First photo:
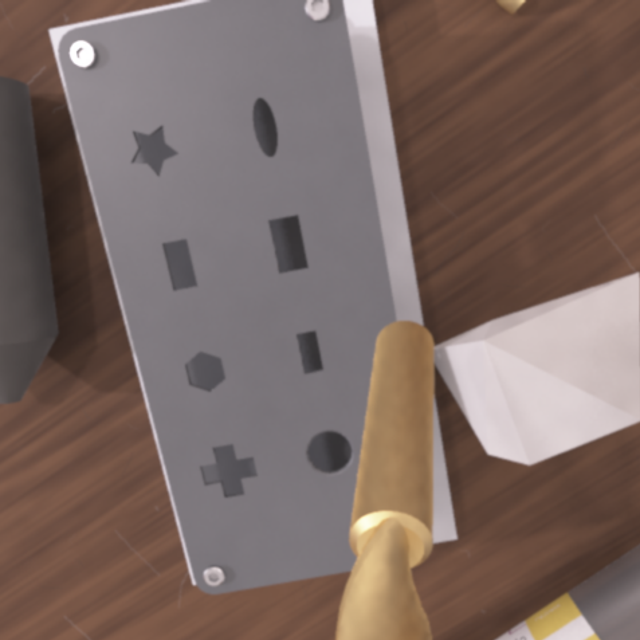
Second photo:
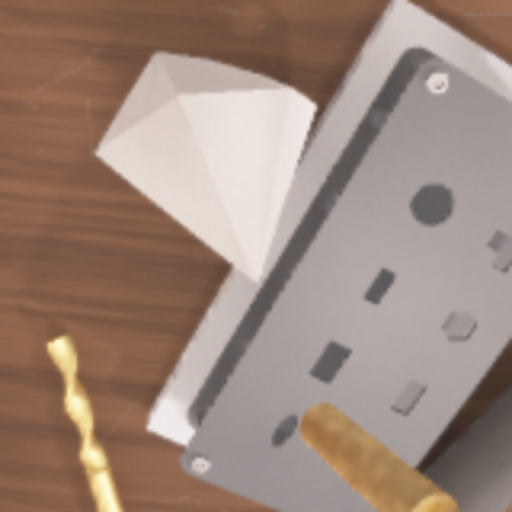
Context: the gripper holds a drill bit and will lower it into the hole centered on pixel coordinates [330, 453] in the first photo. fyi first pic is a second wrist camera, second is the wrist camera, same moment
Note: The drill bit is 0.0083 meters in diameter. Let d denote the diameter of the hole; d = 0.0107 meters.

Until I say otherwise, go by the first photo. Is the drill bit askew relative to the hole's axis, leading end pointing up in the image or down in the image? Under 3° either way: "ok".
up
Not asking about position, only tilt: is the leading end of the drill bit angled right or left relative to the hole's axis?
right
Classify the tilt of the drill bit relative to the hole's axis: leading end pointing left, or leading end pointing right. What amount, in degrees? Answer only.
right, 6.7°
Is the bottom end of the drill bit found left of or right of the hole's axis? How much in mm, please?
right, 11.6 mm
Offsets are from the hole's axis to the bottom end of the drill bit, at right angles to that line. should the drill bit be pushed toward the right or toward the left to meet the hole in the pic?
toward the left
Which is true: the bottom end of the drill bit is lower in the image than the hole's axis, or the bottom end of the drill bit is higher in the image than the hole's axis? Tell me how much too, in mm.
higher, 36.6 mm
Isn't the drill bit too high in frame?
Yes
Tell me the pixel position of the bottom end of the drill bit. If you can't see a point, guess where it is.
(405, 343)
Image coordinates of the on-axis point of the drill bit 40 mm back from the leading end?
(390, 544)
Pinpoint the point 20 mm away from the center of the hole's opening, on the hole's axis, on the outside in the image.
(329, 482)
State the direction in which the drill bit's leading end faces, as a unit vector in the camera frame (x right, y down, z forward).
[0.11, -0.57, 0.82]
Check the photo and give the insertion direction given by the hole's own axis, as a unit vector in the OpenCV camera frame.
[-0.01, -0.24, 0.97]
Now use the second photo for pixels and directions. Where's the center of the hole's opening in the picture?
(432, 204)
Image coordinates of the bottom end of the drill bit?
(319, 423)
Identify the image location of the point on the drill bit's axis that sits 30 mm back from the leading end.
(399, 492)
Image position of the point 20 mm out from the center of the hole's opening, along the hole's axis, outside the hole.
(451, 233)
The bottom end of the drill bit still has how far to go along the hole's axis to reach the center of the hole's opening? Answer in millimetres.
61.3 mm
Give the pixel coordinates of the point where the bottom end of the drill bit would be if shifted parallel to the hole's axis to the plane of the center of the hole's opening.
(301, 284)
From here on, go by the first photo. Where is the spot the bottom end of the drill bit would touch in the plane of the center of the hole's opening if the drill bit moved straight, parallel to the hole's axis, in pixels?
(379, 300)
